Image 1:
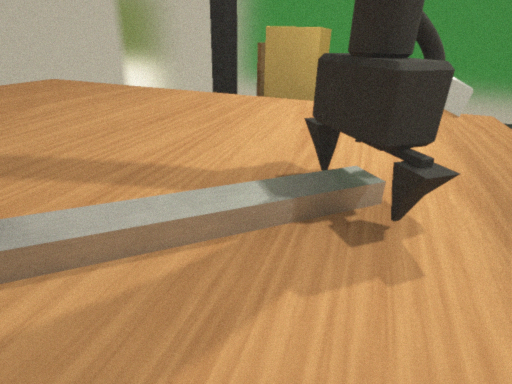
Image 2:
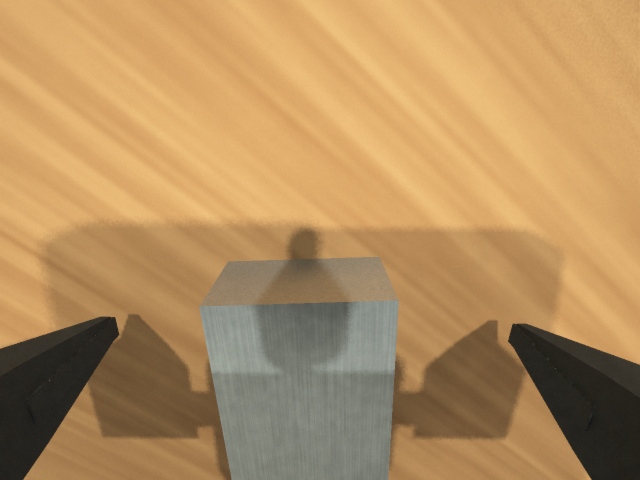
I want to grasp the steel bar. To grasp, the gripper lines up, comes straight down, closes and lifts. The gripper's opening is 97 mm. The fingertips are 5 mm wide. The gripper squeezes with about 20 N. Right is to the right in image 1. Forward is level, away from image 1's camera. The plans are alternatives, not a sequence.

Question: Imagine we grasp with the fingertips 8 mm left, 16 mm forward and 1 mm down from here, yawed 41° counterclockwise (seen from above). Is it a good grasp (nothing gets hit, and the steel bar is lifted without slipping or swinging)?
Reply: No

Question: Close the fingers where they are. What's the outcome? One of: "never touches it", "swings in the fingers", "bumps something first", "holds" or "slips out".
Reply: swings in the fingers

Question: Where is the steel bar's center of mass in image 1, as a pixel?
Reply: (220, 210)
